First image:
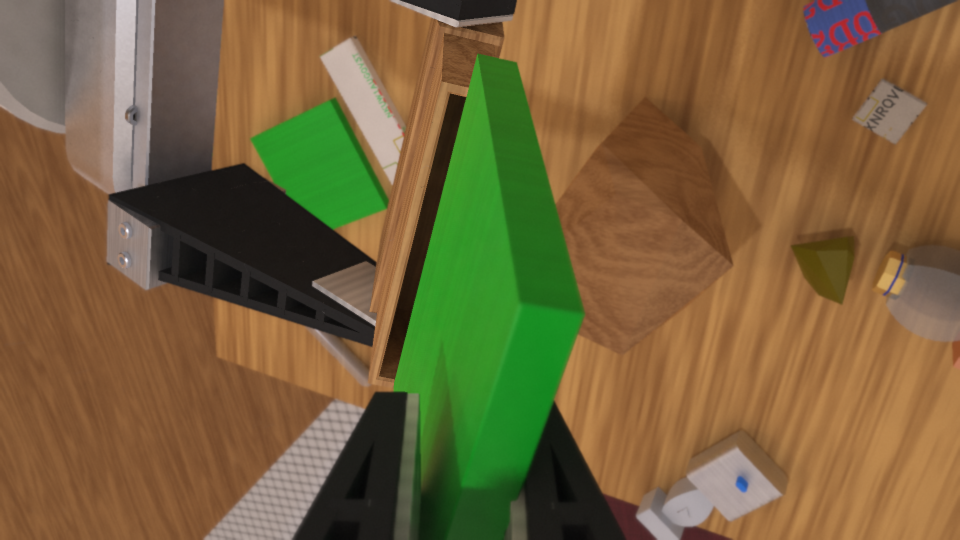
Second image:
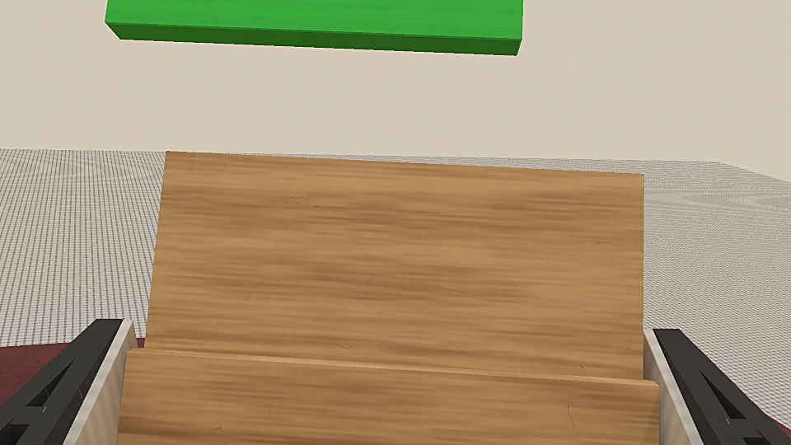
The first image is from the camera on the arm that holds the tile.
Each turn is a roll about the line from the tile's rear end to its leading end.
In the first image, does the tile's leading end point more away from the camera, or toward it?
away
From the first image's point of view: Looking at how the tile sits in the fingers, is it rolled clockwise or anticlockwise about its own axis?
clockwise
